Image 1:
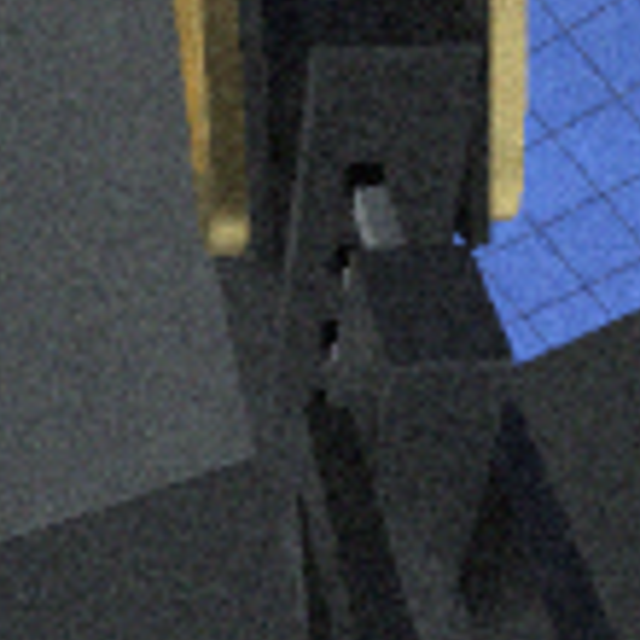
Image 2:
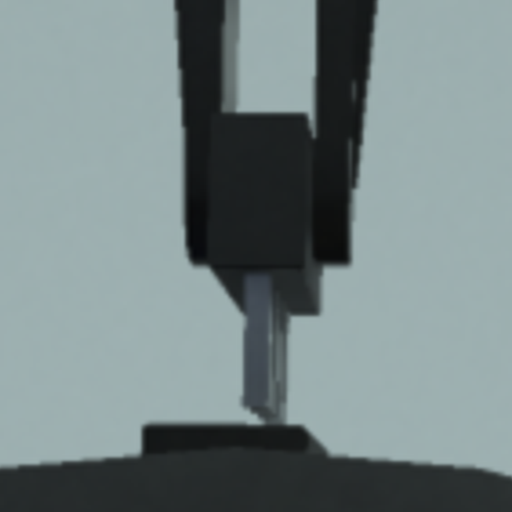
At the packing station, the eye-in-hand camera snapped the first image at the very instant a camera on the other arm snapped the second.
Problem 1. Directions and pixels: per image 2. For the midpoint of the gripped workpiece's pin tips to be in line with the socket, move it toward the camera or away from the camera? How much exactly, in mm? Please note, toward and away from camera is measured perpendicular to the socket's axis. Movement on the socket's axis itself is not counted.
0.2 mm toward
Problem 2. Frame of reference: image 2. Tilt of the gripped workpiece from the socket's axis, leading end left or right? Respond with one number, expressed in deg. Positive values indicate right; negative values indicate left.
0
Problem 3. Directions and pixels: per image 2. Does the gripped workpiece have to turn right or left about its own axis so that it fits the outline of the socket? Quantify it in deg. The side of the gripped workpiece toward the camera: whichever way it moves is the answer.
0°
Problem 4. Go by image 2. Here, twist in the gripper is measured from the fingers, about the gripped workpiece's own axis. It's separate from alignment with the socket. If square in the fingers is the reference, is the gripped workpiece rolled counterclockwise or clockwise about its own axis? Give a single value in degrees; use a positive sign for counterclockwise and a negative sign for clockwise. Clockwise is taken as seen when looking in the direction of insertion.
0
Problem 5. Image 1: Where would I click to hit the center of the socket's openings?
(348, 299)
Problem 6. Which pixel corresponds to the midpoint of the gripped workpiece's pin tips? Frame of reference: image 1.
(350, 317)
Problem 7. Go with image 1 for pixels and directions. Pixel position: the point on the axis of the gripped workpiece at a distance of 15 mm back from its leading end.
(385, 433)
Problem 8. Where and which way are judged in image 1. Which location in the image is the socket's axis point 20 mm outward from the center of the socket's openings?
(395, 454)
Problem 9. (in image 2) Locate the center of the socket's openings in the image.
(264, 437)
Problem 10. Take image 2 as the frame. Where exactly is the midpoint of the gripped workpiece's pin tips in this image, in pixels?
(266, 416)
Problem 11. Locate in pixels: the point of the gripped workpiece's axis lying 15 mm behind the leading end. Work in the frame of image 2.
(270, 270)
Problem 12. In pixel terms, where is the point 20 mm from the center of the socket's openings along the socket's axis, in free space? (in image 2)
(268, 241)
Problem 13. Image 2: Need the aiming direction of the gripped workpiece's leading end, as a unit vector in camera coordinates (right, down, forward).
[-0.03, 1.00, -0.02]
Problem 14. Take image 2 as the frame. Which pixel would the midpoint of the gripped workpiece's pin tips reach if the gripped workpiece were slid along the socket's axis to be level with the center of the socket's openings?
(265, 437)
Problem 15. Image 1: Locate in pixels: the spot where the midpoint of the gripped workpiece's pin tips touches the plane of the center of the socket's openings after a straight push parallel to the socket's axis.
(346, 302)
